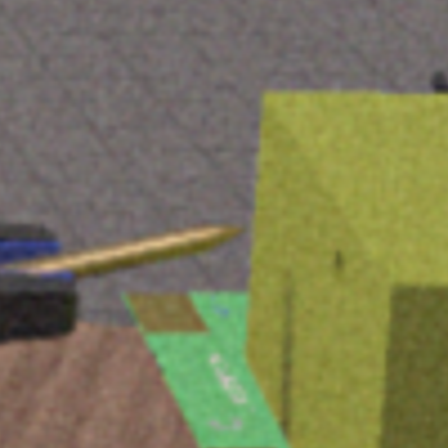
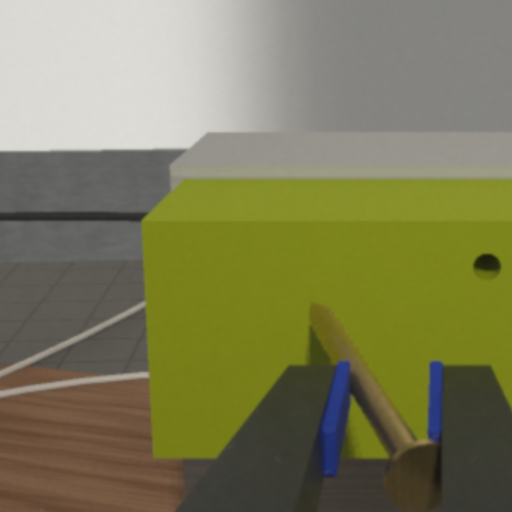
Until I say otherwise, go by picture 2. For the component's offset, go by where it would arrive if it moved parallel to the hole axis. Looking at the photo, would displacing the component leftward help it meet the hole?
No
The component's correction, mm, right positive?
27.0 mm
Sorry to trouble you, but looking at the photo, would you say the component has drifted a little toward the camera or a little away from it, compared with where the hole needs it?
away
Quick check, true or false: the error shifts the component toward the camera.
False
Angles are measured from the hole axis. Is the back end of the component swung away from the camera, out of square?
Yes
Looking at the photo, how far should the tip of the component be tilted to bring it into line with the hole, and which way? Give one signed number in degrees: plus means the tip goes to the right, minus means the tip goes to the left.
20°
